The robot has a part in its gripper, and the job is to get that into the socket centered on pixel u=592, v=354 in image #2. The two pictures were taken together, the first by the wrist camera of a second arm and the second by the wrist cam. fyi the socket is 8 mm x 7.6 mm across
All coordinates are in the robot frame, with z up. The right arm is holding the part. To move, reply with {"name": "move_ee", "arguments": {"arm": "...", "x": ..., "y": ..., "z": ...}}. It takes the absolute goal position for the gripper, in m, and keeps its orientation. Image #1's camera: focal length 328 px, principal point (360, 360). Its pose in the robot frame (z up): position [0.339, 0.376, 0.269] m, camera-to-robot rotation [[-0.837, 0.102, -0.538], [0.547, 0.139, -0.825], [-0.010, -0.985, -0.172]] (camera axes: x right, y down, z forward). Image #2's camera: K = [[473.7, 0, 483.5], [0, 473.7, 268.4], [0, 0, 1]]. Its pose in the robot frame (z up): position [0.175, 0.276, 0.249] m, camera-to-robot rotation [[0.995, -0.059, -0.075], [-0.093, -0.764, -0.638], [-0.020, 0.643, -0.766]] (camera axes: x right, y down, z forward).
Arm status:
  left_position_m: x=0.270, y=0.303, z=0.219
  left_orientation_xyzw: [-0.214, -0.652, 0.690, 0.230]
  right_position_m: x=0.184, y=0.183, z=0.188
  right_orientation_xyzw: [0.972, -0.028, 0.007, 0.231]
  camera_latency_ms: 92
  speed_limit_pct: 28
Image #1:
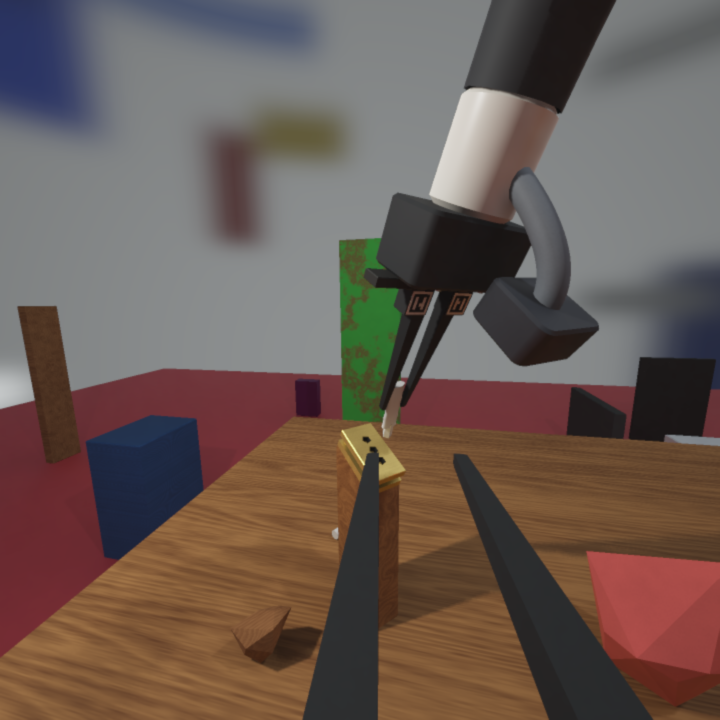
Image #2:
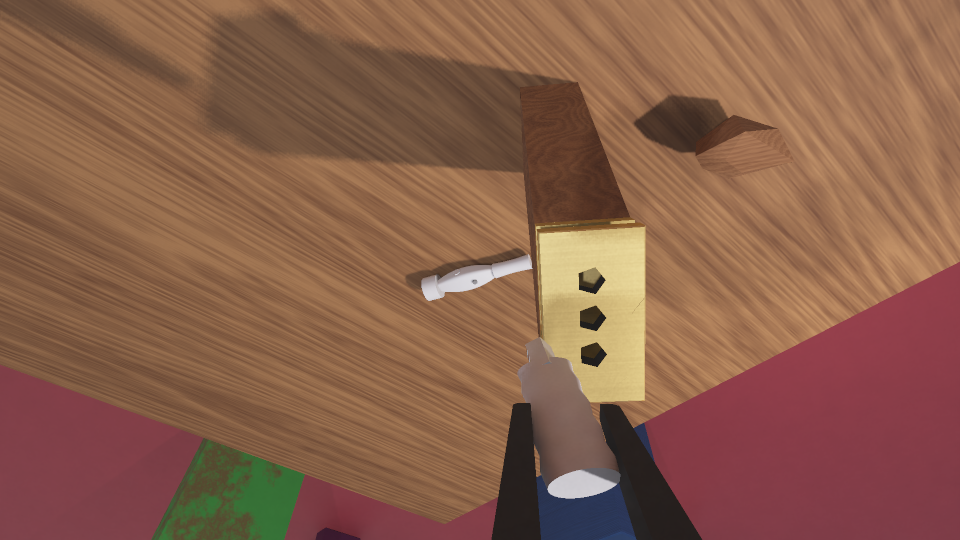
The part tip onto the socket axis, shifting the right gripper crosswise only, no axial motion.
{"name": "move_ee", "arguments": {"arm": "right", "x": 0.200, "y": 0.179, "z": 0.190}}
